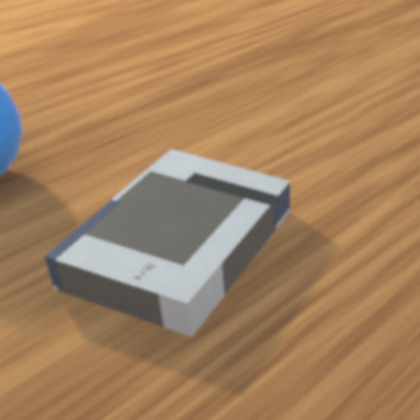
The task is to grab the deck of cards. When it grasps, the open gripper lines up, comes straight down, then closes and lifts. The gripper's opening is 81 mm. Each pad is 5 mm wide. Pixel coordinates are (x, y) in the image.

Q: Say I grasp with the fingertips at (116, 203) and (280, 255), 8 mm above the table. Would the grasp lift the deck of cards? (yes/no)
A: yes
